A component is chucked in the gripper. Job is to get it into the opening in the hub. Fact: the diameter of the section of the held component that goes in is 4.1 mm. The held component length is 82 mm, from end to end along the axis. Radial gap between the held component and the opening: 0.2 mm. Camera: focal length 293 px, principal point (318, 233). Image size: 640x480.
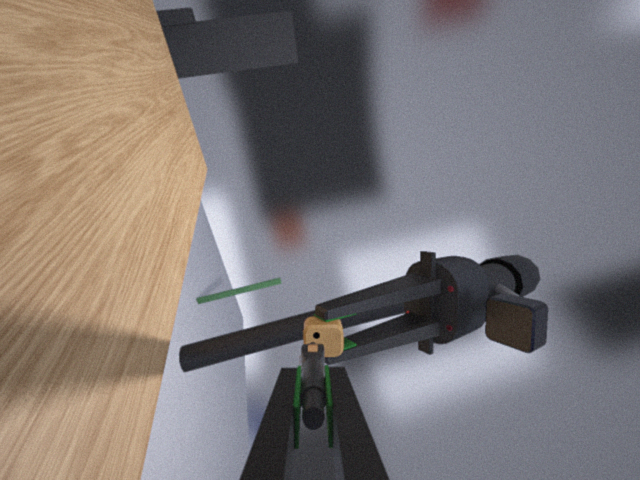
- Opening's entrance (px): (316, 335)
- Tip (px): (312, 345)
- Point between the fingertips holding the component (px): (313, 382)
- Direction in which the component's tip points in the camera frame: [-0.02, 0.10, 0.99]
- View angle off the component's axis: 15°
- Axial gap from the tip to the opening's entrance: 13.6 mm
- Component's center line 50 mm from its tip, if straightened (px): (313, 400)
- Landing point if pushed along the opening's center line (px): (312, 335)
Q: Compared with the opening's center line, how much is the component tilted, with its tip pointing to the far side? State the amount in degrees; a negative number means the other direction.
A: +11
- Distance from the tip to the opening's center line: 2.5 mm
